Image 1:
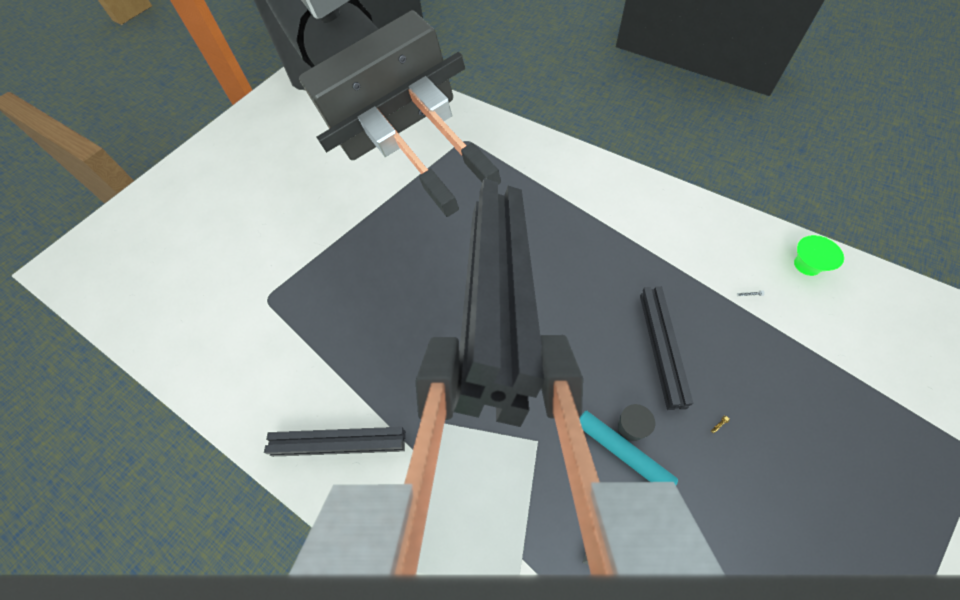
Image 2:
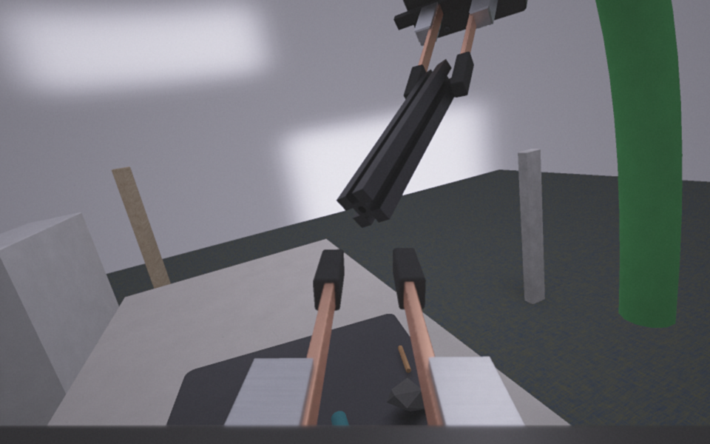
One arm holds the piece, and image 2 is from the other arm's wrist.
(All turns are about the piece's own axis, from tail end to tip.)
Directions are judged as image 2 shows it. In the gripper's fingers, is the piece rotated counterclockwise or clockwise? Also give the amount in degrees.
counterclockwise, 19 degrees
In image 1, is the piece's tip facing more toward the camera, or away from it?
away
